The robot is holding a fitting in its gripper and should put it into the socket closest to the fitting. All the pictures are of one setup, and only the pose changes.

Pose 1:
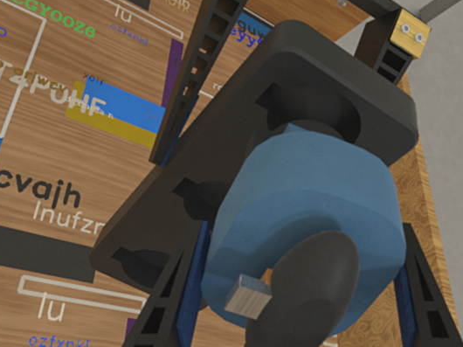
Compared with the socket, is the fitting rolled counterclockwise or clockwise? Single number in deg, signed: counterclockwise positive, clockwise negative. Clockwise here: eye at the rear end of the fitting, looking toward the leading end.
11
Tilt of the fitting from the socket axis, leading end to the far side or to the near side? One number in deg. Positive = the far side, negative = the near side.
6
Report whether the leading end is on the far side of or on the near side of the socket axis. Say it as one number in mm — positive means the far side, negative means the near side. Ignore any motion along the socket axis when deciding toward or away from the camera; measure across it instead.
2

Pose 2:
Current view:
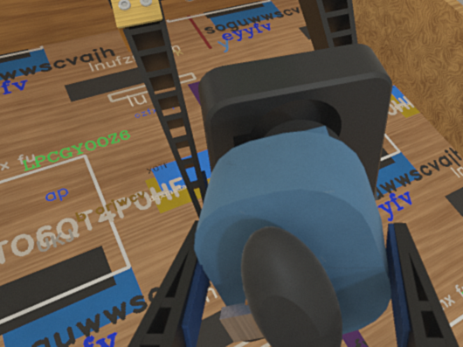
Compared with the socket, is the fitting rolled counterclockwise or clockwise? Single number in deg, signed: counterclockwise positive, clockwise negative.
17
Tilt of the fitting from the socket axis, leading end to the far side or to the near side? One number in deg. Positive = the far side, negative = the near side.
14
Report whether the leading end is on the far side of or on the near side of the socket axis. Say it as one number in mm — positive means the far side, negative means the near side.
1

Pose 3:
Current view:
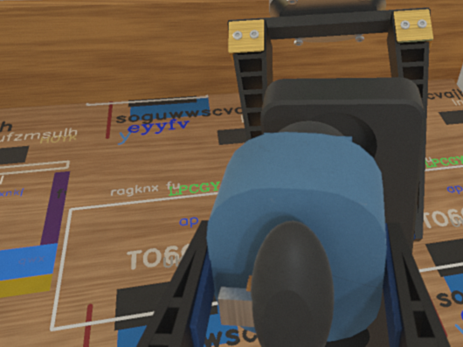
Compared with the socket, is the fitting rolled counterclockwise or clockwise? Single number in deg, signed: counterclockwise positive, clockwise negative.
-2
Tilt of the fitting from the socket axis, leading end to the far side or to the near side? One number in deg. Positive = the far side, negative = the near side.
1
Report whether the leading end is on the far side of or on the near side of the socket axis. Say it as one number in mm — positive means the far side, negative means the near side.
-17

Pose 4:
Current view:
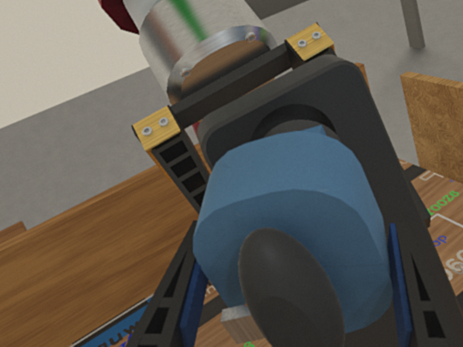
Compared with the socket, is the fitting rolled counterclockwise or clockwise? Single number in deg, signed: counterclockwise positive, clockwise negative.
-1
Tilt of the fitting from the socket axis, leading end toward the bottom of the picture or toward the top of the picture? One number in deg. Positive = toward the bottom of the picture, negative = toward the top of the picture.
-20
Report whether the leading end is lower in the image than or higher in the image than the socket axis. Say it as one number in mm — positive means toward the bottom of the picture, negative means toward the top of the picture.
-3

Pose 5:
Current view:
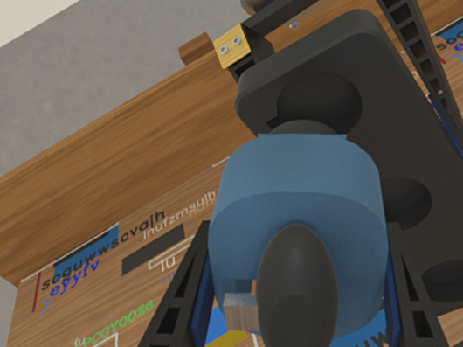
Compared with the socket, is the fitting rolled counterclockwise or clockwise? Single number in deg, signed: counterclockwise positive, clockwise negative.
-33
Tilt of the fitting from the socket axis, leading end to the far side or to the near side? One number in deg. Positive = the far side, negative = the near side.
1
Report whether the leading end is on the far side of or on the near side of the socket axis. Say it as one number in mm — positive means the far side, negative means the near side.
-3

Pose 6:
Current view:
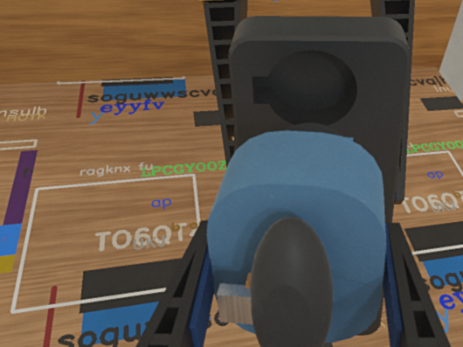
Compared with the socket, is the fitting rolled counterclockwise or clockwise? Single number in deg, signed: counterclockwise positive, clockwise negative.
0
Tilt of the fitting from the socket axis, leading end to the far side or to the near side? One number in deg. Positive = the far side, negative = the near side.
3
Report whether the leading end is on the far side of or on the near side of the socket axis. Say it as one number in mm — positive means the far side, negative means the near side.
10

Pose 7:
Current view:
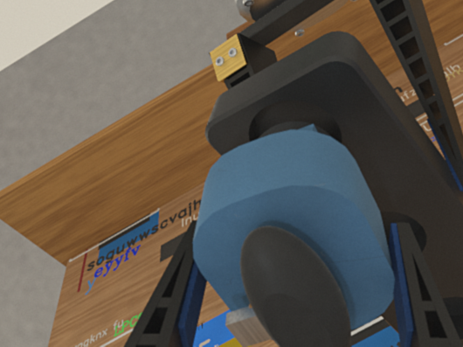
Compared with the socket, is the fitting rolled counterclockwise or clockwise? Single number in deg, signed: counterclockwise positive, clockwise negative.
-12
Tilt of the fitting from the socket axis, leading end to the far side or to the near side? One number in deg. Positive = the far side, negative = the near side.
5
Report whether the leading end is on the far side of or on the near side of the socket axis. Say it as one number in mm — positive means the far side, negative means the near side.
-2

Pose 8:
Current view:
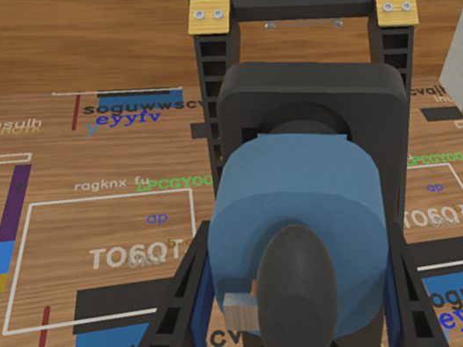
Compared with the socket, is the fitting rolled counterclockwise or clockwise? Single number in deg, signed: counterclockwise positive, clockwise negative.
0
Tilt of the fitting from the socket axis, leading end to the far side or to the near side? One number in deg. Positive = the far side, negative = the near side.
0
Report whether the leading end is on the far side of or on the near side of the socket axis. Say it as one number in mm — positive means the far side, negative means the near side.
0
